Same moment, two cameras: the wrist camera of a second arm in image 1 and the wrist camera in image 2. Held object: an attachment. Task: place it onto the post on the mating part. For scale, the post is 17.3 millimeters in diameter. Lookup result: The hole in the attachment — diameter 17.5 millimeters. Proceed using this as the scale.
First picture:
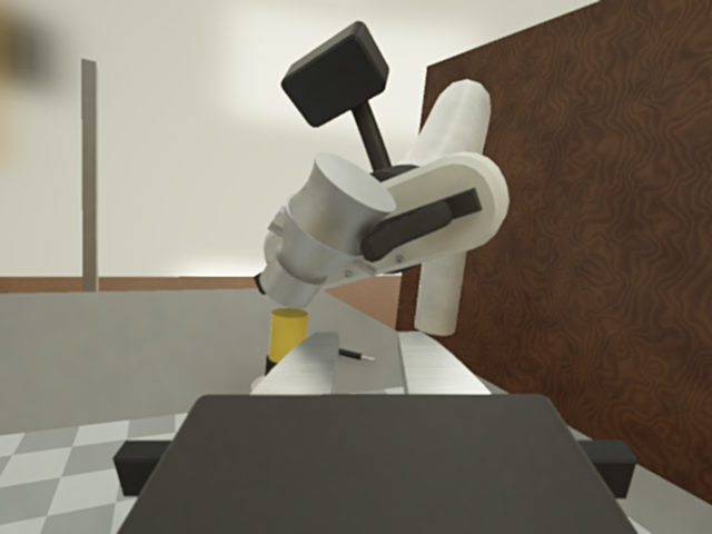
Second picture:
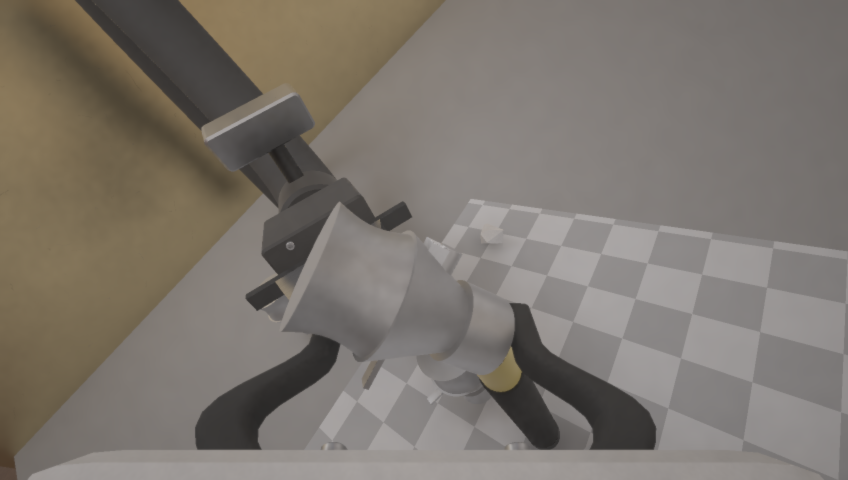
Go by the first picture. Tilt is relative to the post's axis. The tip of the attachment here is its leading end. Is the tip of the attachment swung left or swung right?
It's swung left.
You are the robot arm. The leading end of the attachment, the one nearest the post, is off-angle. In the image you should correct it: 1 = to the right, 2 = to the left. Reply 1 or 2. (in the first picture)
1
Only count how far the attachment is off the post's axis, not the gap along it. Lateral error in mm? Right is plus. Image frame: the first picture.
-2.8 mm
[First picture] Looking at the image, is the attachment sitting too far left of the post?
Yes
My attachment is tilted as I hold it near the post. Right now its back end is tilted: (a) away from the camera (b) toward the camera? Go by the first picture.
b
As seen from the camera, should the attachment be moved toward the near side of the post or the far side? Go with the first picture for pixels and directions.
near
